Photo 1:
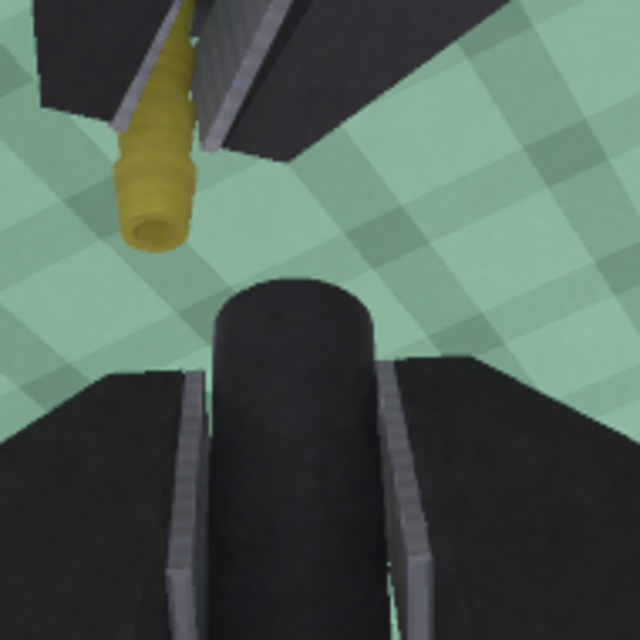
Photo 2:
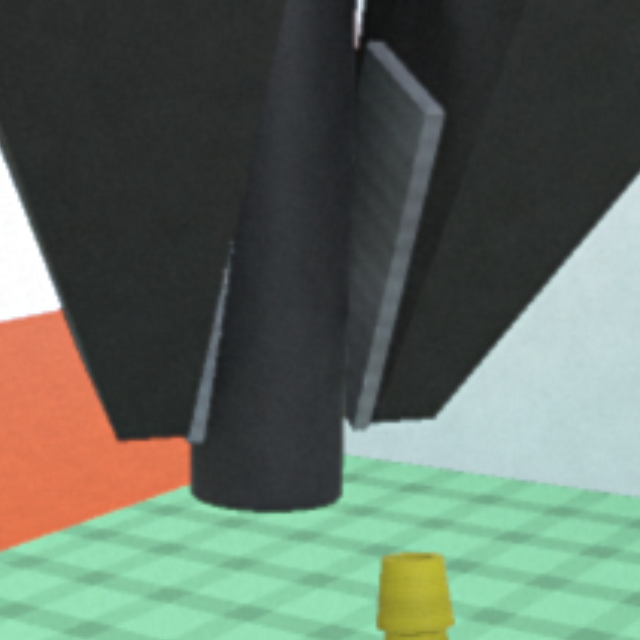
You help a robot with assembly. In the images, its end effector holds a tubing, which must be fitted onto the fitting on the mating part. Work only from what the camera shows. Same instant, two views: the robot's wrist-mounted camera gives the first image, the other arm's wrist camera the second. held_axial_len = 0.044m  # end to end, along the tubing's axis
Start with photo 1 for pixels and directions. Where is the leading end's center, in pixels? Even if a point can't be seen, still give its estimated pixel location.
(293, 328)
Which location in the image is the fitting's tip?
(154, 233)
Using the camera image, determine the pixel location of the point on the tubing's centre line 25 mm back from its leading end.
(298, 619)
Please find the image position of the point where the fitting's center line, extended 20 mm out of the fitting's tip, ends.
(153, 474)
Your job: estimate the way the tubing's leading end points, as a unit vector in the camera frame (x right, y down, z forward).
[-0.04, -0.76, 0.65]
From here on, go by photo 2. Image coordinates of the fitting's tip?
(412, 557)
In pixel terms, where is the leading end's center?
(266, 495)
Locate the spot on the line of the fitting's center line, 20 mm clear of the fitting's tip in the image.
(400, 304)
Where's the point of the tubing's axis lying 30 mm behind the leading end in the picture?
(271, 98)
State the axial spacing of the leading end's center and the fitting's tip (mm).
5.4 mm
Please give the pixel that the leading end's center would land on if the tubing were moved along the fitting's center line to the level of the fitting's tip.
(270, 562)
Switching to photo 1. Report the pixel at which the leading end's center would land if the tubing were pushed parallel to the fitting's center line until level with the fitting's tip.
(290, 269)
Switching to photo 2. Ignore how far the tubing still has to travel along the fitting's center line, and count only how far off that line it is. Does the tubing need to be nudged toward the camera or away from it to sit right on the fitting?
Toward it
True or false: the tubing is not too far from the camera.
False
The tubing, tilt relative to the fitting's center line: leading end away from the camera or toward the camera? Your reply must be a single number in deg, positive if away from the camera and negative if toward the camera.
7.1
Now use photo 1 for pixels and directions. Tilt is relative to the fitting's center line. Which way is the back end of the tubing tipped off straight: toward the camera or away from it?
The back end is tipped toward the camera.
